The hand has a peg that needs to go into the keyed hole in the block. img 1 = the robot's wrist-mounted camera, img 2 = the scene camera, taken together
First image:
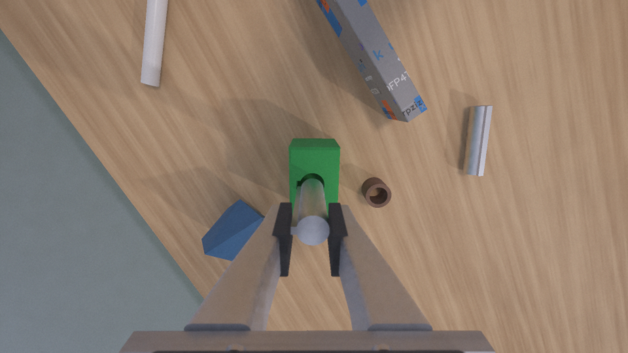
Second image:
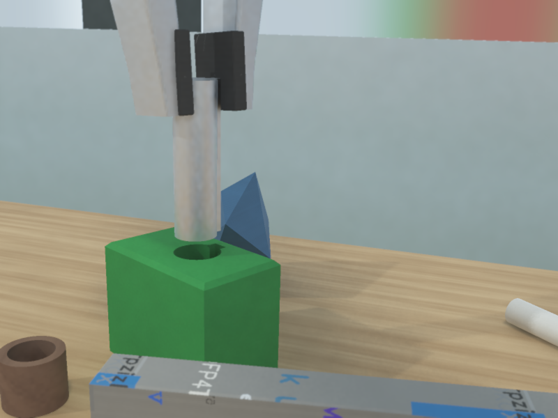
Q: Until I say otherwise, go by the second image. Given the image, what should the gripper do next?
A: It's lined up and straight, so push it straight in.
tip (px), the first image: (312, 189)
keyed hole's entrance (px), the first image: (312, 184)
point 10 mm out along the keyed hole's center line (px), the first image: (312, 189)
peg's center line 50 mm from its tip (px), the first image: (312, 221)
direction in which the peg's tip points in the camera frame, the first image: [-0.01, -0.29, 0.96]
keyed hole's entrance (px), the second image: (197, 251)
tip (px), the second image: (195, 234)
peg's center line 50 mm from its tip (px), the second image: (194, 105)
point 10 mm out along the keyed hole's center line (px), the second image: (197, 227)
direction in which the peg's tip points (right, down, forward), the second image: [-0.03, 0.96, 0.27]
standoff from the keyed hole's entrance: 7 mm
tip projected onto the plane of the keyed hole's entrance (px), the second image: (196, 251)
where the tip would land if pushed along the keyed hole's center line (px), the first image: (312, 186)

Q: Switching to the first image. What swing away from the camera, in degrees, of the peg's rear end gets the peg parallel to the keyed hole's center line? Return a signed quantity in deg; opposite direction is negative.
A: 0
